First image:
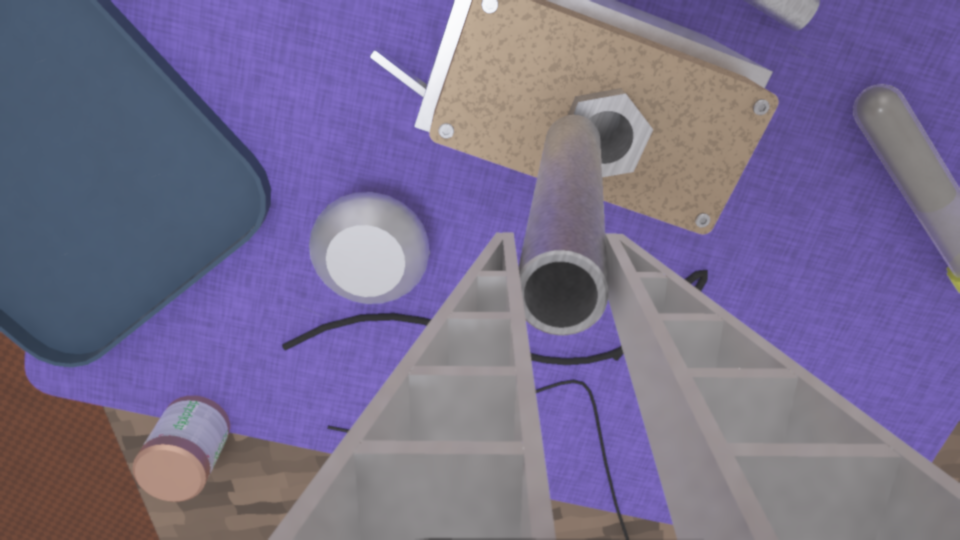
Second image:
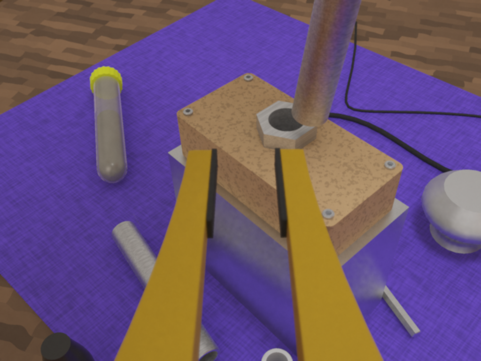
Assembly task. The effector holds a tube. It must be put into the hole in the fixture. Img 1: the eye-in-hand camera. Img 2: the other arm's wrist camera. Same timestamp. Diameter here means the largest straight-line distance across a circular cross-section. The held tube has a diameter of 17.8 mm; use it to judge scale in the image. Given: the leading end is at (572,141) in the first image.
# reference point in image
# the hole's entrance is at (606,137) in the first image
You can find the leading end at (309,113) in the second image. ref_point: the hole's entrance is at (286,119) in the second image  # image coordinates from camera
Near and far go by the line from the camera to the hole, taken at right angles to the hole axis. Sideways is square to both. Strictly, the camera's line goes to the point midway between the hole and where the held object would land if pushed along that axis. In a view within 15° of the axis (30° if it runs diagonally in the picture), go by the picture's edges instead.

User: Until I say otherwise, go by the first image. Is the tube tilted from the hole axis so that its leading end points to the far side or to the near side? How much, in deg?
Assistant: 5° to the far side
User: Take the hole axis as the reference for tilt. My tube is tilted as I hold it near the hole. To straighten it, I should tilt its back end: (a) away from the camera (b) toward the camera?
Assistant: a
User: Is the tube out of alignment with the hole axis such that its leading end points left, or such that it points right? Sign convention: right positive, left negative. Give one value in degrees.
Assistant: 6
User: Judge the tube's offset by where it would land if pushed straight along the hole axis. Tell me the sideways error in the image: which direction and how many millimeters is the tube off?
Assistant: Left, 10 mm
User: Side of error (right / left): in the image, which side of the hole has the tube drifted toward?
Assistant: Left
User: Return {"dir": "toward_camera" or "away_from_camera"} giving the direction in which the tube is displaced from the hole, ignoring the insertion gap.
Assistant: {"dir": "toward_camera"}
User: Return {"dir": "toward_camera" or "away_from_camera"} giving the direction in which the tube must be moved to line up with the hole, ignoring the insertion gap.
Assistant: {"dir": "away_from_camera"}
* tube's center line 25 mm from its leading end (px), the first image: (571,162)
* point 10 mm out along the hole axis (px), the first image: (611,146)
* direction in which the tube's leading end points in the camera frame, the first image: [0.13, -0.40, 0.91]
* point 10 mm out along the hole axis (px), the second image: (287,103)
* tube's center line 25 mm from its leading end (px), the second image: (320,72)
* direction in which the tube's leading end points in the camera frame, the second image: [-0.08, 0.63, 0.77]
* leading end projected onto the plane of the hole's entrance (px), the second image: (308,127)
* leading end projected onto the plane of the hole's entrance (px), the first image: (569,134)
